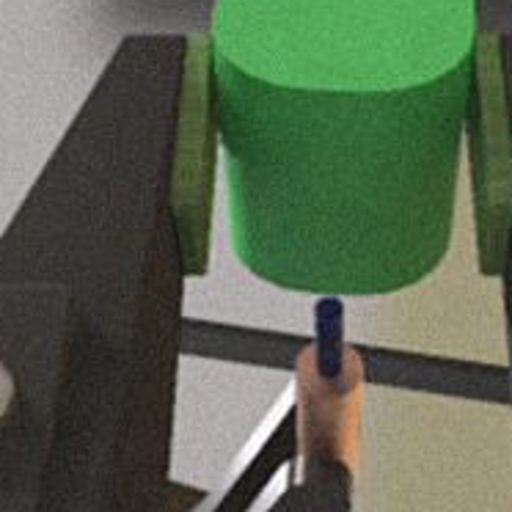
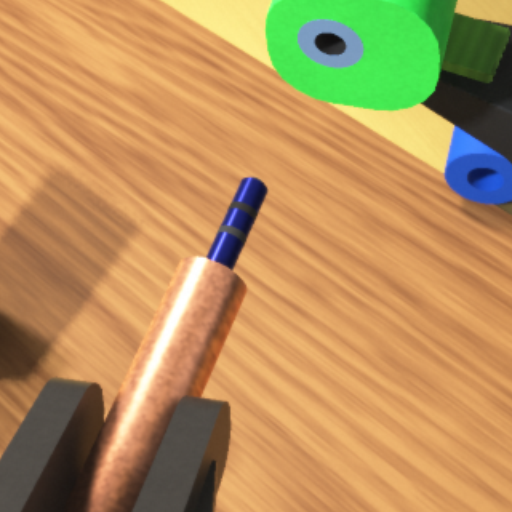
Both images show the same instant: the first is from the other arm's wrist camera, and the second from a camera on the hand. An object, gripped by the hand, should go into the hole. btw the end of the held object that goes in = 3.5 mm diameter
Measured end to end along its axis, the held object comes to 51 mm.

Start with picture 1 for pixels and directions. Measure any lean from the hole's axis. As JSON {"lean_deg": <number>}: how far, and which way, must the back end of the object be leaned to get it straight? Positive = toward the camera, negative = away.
{"lean_deg": 5.9}
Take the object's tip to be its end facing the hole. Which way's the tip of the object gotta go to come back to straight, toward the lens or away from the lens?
Away
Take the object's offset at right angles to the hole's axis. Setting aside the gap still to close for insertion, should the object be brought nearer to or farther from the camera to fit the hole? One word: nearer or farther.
nearer
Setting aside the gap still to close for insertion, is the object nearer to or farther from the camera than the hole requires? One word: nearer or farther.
farther
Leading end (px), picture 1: [329, 305]
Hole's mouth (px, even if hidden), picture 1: [328, 183]
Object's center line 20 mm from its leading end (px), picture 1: [329, 393]
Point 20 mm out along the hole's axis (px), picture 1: [327, 313]
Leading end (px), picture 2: [256, 183]
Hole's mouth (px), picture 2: [330, 44]
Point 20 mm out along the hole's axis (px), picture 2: [293, 166]
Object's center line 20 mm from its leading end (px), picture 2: [193, 321]
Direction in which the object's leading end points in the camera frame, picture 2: [0.33, -0.84, 0.43]
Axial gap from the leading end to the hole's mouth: 23 mm
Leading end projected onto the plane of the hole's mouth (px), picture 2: [301, 39]
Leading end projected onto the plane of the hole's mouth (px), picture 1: [330, 157]
